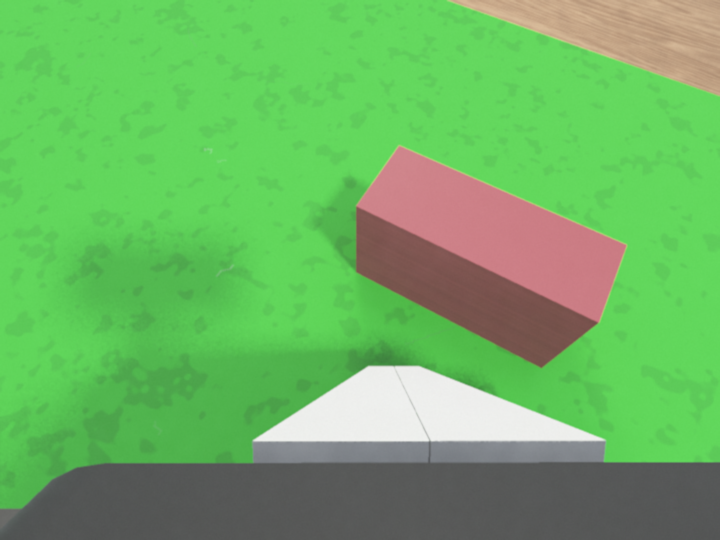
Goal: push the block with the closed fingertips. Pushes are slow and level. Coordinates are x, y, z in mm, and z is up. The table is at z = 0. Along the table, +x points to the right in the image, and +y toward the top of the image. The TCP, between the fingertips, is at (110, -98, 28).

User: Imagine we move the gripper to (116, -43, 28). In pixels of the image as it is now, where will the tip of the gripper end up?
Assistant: (407, 220)

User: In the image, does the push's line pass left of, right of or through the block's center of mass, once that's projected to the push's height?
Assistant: Left of it

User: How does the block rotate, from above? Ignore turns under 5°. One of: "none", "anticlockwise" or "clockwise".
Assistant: clockwise

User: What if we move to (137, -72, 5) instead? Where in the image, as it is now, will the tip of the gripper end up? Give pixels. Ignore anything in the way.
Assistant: (468, 333)

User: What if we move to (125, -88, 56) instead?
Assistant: (469, 322)

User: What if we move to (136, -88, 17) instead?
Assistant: (478, 369)

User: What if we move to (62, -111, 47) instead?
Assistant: (177, 437)

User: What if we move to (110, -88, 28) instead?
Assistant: (391, 359)
